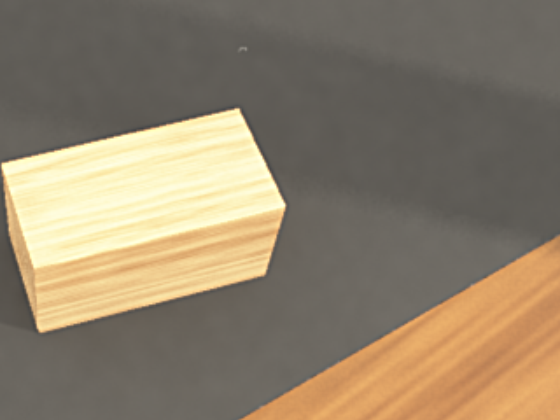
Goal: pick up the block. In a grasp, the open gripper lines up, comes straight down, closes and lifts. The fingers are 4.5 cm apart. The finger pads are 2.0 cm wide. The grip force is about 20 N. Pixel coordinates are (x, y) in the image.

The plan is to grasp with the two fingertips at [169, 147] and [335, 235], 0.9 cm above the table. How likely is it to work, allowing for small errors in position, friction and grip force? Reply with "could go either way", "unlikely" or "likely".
unlikely
